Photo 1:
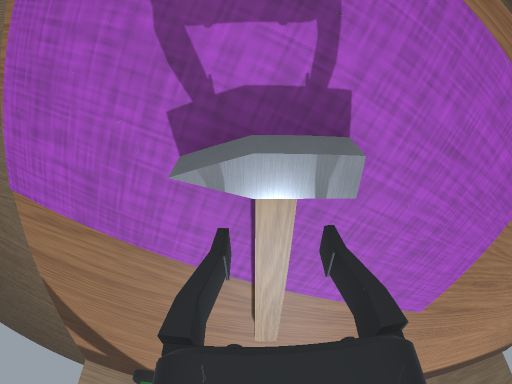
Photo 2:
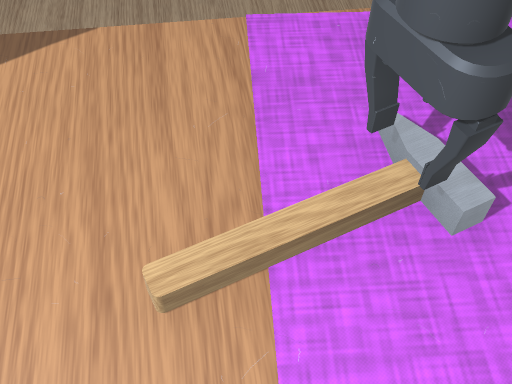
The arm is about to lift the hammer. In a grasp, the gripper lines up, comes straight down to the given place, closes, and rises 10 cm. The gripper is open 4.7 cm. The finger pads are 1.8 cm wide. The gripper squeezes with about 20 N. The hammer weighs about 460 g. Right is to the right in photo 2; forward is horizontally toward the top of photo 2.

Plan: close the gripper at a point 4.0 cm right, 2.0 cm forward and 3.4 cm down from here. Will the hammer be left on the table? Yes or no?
Yes
